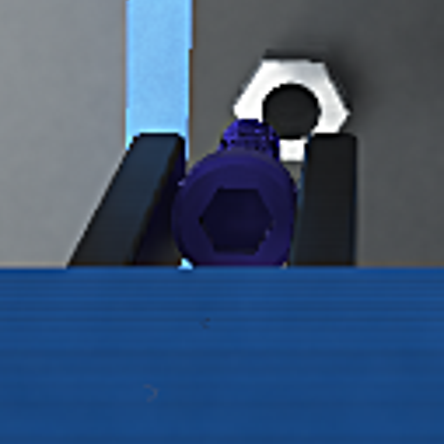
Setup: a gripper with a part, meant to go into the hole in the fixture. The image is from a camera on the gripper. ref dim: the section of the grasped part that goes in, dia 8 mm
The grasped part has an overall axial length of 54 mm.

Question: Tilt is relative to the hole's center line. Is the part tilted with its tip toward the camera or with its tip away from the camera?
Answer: It's tilted 9° with its tip away from the camera.
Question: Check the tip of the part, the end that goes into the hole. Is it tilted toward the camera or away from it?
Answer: Away from it
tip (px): (250, 148)
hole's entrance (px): (291, 111)
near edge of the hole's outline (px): (297, 83)
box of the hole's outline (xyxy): [260, 82, 321, 140]
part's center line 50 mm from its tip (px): (237, 214)
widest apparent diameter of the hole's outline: 60 px
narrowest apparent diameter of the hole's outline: 58 px
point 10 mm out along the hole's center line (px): (287, 131)
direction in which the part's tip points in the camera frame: [-0.05, -0.10, 0.99]
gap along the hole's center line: 23.0 mm
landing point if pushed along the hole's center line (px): (262, 102)
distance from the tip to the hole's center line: 4.2 mm
